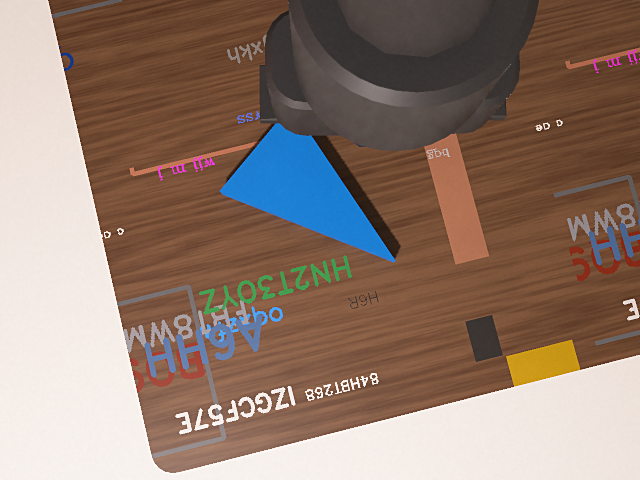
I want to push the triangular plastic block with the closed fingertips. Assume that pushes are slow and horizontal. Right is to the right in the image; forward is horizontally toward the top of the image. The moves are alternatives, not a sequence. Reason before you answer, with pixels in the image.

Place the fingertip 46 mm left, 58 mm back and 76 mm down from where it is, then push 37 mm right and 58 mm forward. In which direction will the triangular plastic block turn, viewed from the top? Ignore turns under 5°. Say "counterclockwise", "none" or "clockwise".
Center of mass: [302, 187]
Path: [278, 272] to [344, 169]
Looking along the push, its line passes 15 mm right of the center of mass.
Pushing on the right turns it counterclockwise.
Answer: counterclockwise

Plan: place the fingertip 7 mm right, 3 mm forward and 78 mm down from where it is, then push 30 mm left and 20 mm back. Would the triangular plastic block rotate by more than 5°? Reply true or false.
Center of mass: [302, 187]
Path: [372, 164] to [319, 199]
Looking along the push, its line passes 11 mm left of the center of mass.
Pushing on the left turns it clockwise.
Answer: true

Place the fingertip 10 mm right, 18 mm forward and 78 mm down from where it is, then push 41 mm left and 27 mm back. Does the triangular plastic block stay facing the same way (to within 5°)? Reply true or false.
Center of mass: [302, 187]
Path: [377, 139] to [304, 186]
The line of the push goes through the center of mass.
That leaves almost no lever to turn it.
Answer: true
